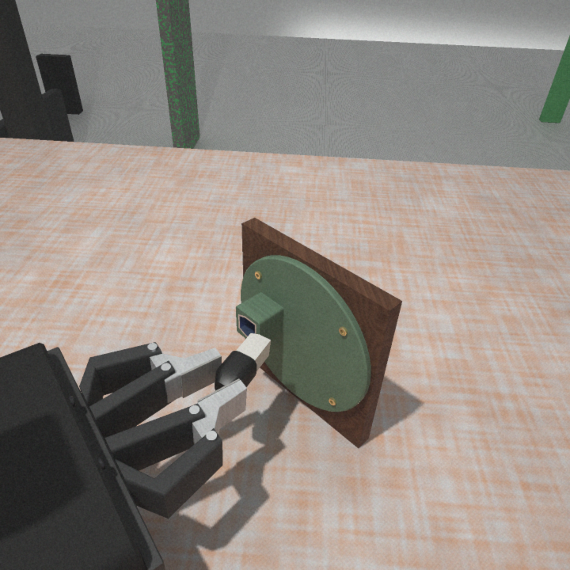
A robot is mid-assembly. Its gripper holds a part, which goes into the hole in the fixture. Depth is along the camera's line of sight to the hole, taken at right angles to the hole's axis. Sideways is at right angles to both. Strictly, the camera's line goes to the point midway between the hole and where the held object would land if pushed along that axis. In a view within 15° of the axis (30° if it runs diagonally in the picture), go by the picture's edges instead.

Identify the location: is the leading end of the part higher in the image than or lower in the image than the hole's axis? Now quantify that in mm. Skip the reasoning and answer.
Lower, 11.0 mm
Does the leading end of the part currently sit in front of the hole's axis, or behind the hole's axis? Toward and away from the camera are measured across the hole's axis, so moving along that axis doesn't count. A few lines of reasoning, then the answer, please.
Tip at [260, 342], hole at [247, 327]
Gap along the axis ≈ 3.2 mm
Pushed straight in, it lands at [264, 340]
Its miss has a component of 8.1 px toward the viewer
Scale that way ≈ 0.86 px/mm
Offset = 8.1 / 0.86 = 9.4 mm
Answer: In front
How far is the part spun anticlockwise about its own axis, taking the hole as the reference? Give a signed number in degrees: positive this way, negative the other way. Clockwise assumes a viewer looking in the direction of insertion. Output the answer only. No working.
-5
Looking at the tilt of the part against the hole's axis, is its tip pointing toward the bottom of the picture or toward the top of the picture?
Up
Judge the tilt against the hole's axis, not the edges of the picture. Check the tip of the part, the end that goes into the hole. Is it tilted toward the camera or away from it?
Away from it
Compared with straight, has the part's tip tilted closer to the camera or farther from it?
Farther from the camera.
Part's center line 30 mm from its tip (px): [230, 380]
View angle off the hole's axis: 62°
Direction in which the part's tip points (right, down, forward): [0.46, -0.54, 0.70]
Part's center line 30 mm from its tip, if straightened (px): [216, 371]
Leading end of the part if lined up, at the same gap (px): [242, 330]
